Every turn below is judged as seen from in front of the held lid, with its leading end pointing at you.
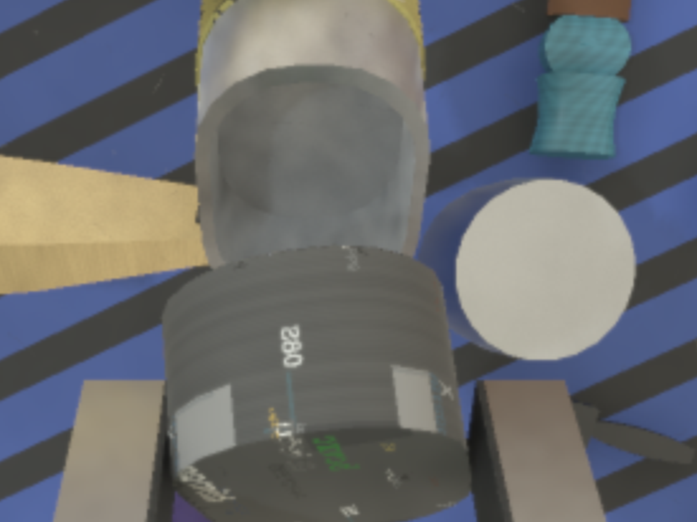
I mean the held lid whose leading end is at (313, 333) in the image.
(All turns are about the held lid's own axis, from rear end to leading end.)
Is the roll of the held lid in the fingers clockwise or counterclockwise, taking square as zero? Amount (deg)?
11 degrees clockwise
